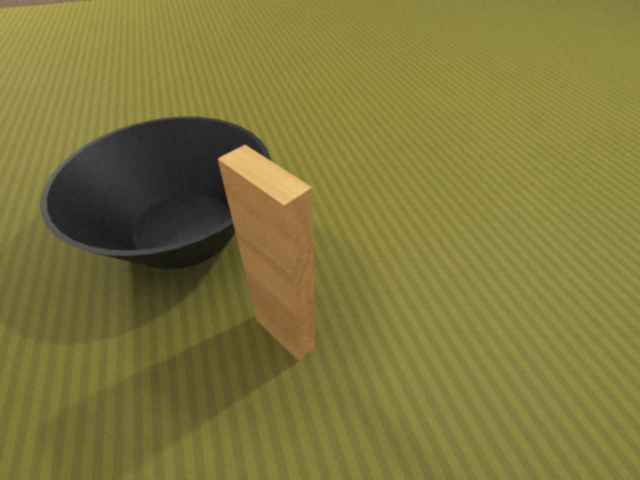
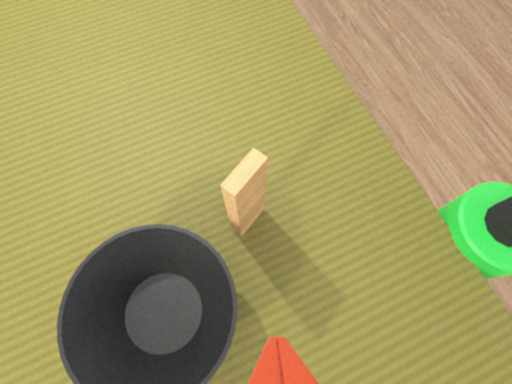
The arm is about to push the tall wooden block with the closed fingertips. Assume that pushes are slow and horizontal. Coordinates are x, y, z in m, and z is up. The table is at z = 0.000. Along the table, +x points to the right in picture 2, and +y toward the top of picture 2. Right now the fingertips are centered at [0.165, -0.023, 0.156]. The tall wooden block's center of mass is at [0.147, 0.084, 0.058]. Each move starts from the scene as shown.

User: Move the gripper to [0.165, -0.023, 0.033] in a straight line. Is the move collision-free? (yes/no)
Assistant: yes

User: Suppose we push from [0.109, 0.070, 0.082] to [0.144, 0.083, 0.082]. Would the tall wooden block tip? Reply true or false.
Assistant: true

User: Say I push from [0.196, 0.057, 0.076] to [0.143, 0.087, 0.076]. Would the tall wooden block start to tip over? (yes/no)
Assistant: yes

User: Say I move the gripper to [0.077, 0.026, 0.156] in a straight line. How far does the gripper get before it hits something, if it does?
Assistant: All the way
